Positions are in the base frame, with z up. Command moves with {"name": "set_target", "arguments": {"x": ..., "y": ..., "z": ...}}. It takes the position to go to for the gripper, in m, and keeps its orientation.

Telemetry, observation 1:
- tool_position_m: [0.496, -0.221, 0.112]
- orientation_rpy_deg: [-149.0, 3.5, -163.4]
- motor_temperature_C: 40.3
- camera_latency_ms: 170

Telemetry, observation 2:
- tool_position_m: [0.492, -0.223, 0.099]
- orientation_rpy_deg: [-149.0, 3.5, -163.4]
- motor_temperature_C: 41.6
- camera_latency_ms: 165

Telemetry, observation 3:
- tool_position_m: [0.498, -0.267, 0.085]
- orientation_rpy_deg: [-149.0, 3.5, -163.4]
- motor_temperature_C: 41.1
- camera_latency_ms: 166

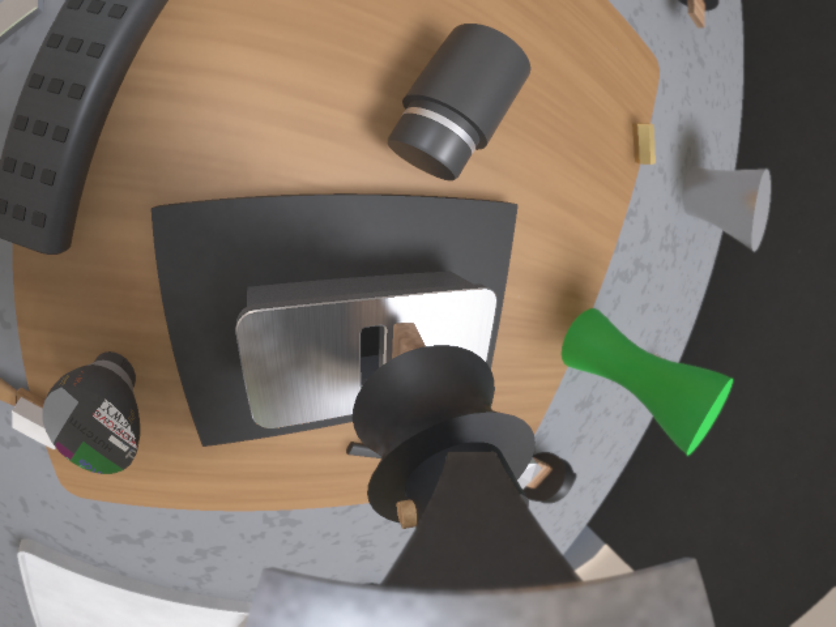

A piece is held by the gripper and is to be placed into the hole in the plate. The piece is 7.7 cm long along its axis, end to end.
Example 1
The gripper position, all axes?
[0.498, -0.267, 0.085]

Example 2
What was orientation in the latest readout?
[-149.0, 3.5, -163.4]

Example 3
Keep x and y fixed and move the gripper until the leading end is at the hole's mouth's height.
{"name": "set_target", "arguments": {"x": 0.498, "y": -0.267, "z": 0.083}}

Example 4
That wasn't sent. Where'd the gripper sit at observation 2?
[0.492, -0.223, 0.099]
